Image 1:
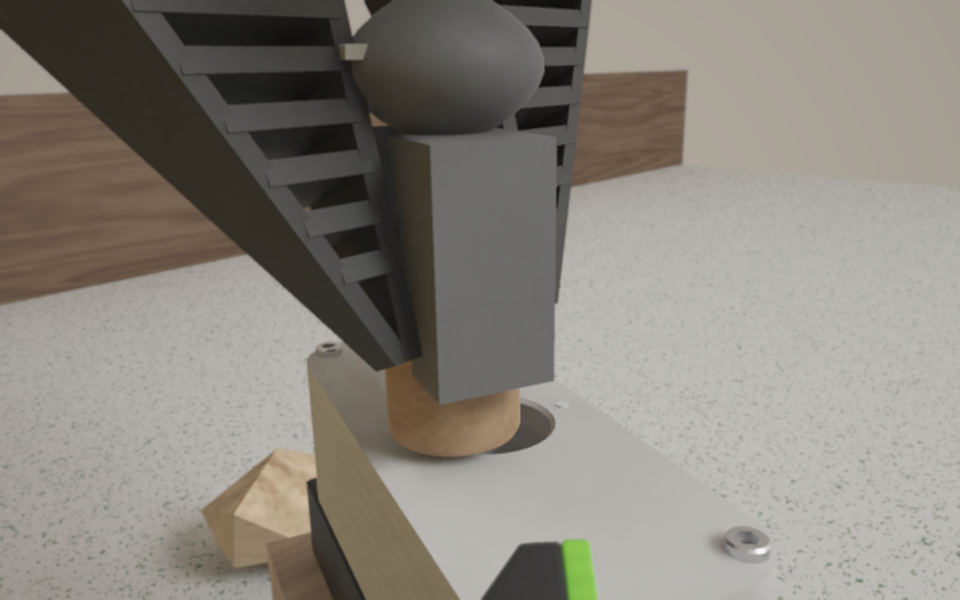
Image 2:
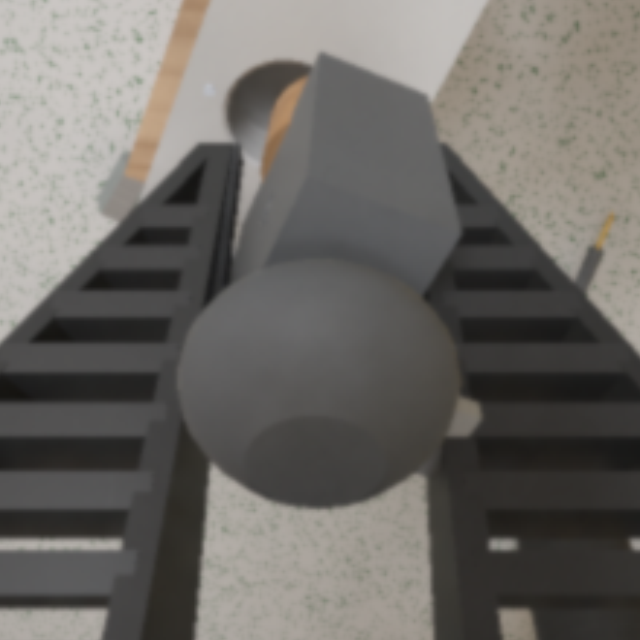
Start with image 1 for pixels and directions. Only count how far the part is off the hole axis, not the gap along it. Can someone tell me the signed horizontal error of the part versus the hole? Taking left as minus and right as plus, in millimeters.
-5 mm
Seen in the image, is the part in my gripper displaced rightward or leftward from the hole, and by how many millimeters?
Leftward, 5 mm
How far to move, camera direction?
6 mm away from the camera.
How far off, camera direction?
6 mm too close to the camera.
